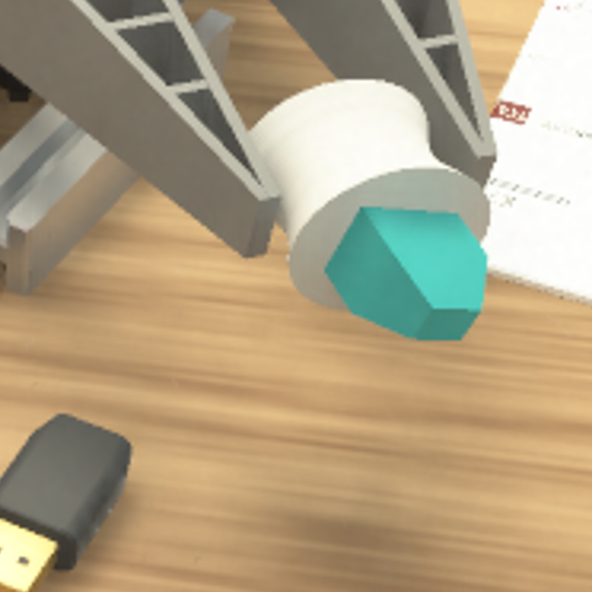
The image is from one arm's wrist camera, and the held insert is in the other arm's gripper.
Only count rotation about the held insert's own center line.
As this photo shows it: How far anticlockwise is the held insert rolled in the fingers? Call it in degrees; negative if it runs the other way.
-16
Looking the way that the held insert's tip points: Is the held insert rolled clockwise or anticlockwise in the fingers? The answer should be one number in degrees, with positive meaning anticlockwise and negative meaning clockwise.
+16
